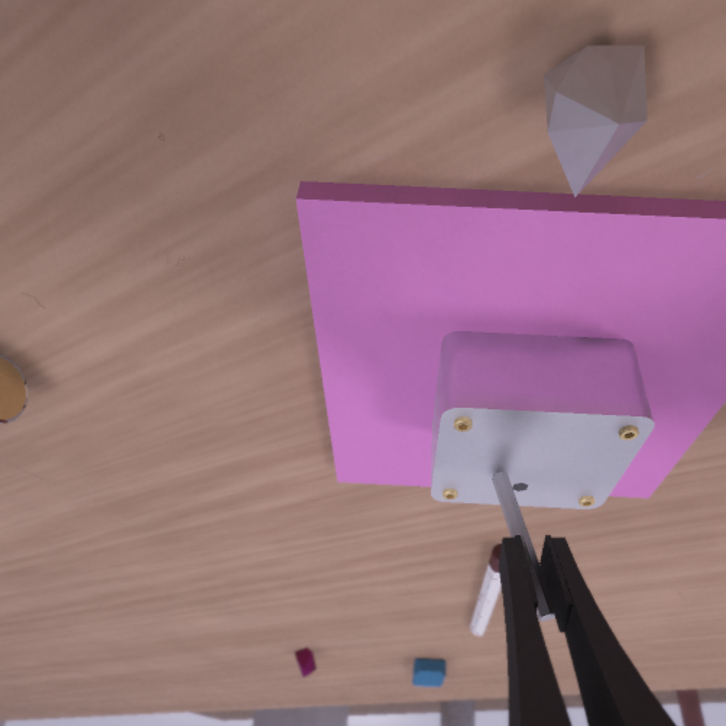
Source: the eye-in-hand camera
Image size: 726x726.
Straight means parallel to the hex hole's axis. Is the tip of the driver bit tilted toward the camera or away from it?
toward
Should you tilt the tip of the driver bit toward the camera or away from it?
away
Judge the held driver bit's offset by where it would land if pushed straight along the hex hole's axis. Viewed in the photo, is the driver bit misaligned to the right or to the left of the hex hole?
Left
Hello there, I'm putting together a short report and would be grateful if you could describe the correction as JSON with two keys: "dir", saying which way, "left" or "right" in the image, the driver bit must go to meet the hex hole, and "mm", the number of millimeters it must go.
{"dir": "right", "mm": 5.5}
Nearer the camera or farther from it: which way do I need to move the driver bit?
Farther from it.
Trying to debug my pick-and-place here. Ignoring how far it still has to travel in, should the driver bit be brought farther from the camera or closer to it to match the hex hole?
Farther
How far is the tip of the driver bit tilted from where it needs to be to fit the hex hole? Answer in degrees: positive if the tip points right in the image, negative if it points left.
-13.4°
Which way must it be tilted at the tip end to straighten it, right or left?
right
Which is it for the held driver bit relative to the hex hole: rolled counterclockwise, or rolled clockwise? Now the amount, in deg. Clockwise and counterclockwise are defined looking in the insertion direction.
Hard to tell from this view: probably between 24.0° clockwise and 16.0° counterclockwise. A closer look or another angle would help.
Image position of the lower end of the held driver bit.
(499, 475)
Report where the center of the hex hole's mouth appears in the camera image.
(520, 487)
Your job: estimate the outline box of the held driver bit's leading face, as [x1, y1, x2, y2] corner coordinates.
[491, 470, 506, 479]
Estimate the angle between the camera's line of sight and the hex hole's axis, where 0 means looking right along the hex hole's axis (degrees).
58.5
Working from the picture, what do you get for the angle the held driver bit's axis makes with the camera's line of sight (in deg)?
61.8
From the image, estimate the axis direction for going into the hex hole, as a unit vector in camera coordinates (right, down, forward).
[0.05, -0.84, 0.54]
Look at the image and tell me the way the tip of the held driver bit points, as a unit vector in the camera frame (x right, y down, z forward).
[-0.19, -0.83, 0.52]
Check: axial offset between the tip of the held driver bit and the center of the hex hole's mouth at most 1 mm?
yes
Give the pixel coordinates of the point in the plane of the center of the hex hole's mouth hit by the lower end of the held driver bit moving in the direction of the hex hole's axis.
(498, 473)
